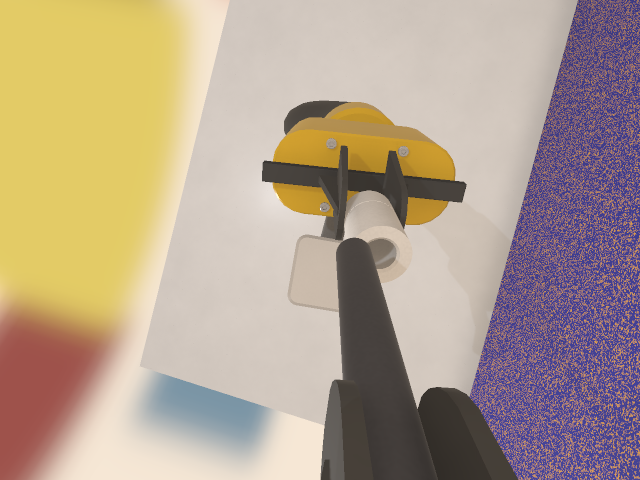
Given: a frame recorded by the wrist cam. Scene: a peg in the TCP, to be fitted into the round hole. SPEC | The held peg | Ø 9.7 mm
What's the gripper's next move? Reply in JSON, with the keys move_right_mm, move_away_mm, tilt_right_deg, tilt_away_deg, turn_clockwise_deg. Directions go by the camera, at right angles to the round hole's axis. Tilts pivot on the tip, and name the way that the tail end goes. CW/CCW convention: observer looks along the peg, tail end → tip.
{"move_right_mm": 7.2, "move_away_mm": 6.5, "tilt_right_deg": 0, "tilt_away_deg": 4, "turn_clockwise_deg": 0}
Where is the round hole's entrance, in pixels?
(380, 255)
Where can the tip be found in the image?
(353, 254)
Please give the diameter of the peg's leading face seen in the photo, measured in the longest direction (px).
36
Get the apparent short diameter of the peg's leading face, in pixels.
33
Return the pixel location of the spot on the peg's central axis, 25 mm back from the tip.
(361, 299)
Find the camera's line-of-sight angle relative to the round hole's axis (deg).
27
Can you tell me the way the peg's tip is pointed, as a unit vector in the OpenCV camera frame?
[0.02, -0.34, 0.94]
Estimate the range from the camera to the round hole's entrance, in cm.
11.4 cm
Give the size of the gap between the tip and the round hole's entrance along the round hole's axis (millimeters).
8.5
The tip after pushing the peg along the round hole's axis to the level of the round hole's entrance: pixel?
(351, 241)
